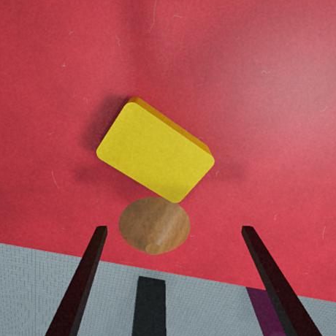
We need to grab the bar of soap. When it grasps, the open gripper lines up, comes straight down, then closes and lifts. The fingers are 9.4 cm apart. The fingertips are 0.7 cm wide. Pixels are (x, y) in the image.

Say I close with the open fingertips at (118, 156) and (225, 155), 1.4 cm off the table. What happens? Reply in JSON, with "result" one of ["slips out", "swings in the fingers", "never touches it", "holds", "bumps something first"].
{"result": "bumps something first"}
